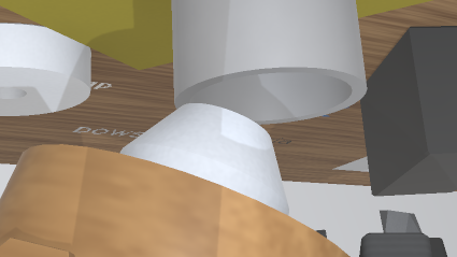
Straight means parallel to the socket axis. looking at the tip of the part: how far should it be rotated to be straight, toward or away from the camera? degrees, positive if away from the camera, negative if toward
-6.0°
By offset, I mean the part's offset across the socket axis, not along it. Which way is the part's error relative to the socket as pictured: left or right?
Left
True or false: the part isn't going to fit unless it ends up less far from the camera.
False
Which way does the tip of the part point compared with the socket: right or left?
Right
